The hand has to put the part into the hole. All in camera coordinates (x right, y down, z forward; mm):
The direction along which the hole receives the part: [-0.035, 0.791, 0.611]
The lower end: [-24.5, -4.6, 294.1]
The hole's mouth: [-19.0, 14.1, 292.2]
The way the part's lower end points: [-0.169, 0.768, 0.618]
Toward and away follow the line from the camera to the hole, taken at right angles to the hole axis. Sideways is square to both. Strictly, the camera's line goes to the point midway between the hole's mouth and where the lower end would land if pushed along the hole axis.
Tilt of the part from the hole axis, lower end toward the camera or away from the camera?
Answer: Away

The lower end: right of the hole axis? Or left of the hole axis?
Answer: Left

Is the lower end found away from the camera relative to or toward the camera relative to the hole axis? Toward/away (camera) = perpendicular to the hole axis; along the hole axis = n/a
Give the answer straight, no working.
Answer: Away

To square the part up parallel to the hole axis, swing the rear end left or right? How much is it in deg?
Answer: 8° left
